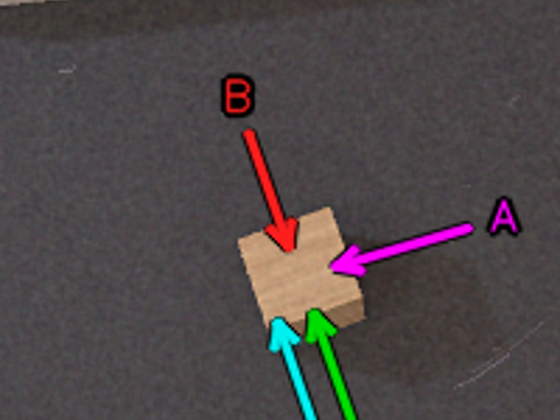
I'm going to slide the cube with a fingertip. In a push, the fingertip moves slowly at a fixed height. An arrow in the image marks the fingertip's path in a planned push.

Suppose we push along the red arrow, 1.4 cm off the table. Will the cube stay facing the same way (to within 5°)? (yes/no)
yes
